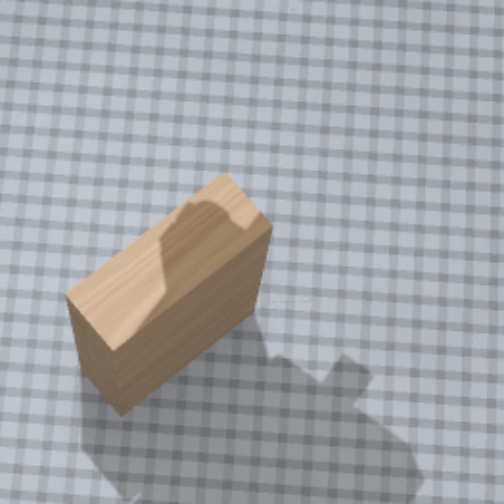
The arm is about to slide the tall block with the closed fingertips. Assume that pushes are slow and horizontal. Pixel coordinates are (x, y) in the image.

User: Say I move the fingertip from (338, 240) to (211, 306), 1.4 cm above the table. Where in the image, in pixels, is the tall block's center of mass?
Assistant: (168, 303)

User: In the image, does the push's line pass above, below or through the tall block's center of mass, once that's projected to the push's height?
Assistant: Through it

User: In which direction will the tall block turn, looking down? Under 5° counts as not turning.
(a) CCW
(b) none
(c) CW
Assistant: b
